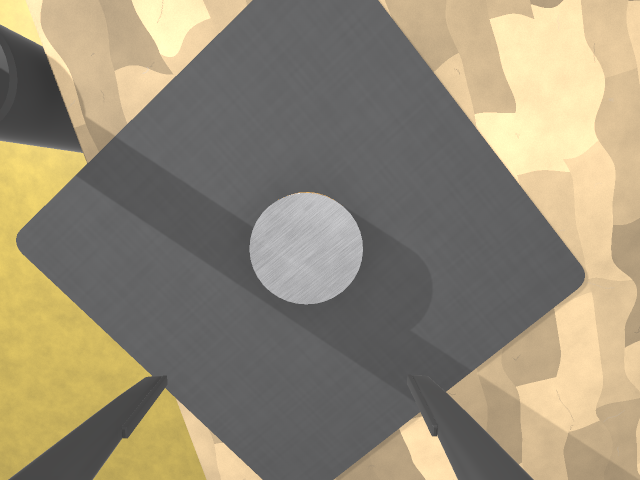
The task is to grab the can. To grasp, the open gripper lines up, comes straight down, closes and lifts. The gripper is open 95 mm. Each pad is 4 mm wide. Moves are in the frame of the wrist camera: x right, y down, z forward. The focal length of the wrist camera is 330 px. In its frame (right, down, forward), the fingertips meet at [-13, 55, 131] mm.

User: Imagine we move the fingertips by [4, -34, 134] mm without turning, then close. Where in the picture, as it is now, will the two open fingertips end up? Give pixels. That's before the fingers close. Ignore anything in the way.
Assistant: [249, 266] and [368, 266]

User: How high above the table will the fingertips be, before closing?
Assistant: 19 mm

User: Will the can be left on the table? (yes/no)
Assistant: no

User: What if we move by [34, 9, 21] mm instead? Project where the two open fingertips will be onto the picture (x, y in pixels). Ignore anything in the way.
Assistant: [263, 380] and [469, 379]

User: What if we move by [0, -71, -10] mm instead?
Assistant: [155, 196] and [413, 198]
